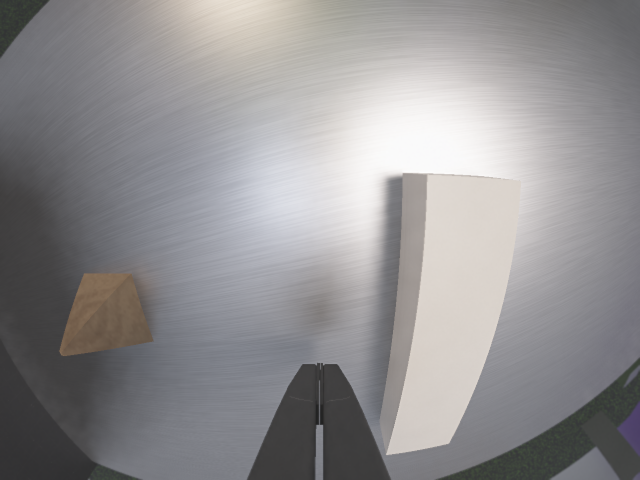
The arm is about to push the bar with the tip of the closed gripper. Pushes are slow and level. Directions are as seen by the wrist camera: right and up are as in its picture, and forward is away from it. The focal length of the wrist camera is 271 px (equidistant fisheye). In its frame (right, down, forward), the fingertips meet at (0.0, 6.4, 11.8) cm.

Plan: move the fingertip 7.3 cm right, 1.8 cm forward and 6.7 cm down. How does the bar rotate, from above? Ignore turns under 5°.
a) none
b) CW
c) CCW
c
